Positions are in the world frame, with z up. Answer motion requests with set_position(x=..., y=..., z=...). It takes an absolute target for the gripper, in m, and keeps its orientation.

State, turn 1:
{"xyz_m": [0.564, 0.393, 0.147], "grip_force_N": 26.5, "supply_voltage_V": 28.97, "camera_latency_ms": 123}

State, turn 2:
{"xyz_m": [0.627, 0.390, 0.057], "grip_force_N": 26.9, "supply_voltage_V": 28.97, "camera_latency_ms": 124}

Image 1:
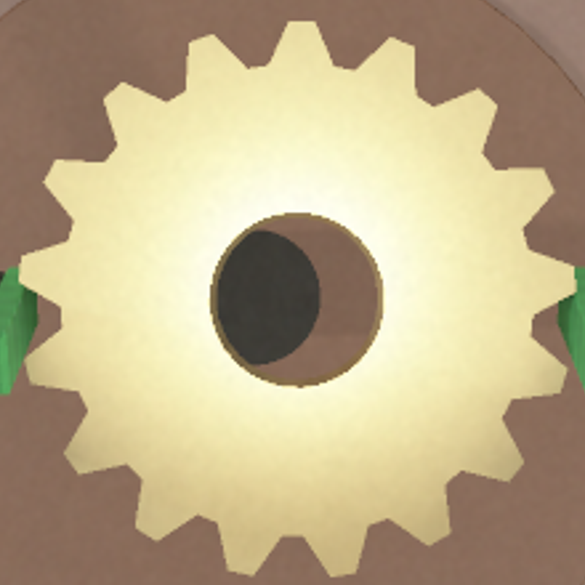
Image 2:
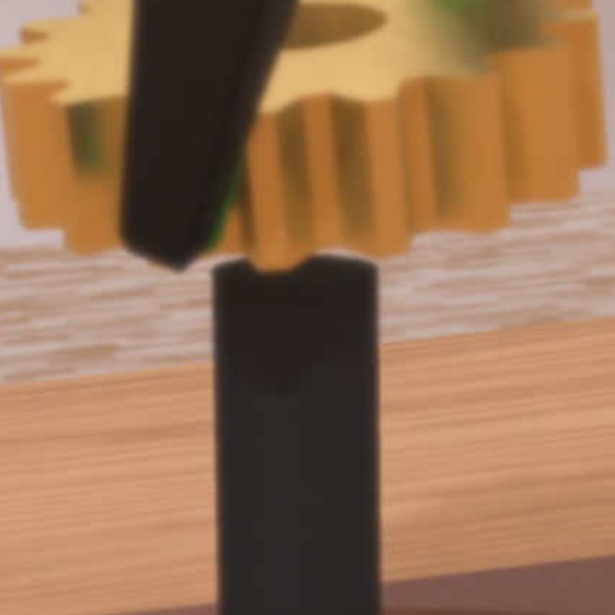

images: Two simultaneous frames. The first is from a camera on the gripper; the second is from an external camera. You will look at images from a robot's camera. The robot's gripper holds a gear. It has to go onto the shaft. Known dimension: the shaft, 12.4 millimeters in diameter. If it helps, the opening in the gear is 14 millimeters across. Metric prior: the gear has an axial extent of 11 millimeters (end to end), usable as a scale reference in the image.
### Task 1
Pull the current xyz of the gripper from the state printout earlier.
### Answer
[0.627, 0.390, 0.057]

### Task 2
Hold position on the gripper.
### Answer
set_position(x=0.627, y=0.390, z=0.057)
